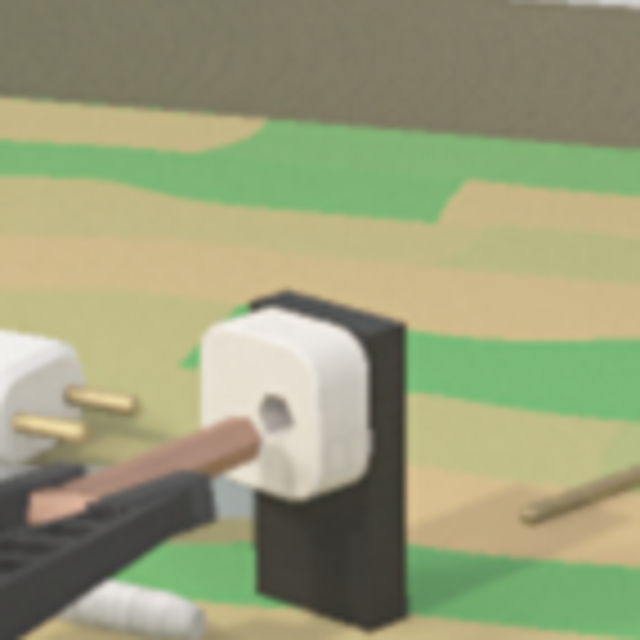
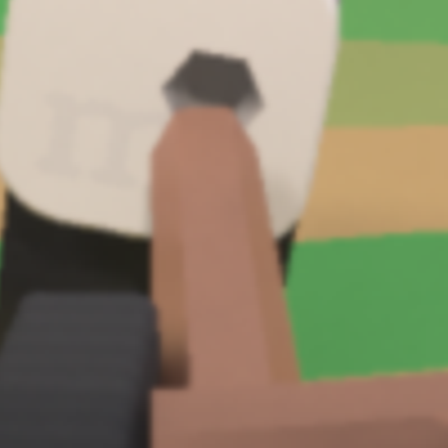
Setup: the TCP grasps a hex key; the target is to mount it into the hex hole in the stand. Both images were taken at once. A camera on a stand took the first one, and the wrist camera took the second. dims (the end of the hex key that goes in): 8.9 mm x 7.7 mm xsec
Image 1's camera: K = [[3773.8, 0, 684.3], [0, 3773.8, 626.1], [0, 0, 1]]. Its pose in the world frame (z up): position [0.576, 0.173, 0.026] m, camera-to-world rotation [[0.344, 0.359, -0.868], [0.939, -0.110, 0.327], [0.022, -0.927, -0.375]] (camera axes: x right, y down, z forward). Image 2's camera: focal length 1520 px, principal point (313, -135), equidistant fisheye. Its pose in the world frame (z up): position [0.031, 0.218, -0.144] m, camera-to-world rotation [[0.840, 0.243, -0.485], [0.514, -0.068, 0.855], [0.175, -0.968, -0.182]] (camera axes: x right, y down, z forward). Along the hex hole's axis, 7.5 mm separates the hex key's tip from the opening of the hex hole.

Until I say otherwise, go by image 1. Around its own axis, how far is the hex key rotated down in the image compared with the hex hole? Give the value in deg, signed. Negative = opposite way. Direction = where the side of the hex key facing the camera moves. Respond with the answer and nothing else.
-11
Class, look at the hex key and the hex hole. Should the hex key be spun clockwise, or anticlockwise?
clockwise
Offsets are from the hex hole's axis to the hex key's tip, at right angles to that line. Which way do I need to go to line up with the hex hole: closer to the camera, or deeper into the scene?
Closer to the camera.
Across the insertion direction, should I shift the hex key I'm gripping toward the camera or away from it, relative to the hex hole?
I should shift it toward the camera.
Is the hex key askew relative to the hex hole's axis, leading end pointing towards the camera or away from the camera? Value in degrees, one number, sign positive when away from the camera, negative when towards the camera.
+6
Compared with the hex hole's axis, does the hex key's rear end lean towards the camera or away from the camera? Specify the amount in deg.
towards, 6°
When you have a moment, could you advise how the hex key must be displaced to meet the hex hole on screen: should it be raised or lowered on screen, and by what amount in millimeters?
Raised, 2 mm
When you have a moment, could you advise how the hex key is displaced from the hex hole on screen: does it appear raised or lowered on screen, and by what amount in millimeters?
Lowered, 2 mm
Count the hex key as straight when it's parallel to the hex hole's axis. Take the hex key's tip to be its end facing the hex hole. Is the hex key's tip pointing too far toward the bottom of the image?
No
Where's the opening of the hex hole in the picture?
(275, 416)
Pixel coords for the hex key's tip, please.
(245, 437)
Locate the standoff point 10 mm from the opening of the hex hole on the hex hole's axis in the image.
(234, 430)
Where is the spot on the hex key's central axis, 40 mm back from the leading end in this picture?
(94, 501)
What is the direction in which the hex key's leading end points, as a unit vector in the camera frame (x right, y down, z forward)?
[0.53, -0.31, 0.79]
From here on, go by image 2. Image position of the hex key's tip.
(203, 148)
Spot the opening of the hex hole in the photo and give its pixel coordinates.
(212, 97)
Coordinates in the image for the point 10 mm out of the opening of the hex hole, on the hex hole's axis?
(203, 137)
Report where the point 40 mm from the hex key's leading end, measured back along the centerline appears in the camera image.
(229, 399)
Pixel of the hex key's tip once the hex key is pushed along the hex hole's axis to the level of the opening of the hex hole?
(210, 117)
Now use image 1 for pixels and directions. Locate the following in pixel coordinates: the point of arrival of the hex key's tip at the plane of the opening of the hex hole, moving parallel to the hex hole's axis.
(276, 427)
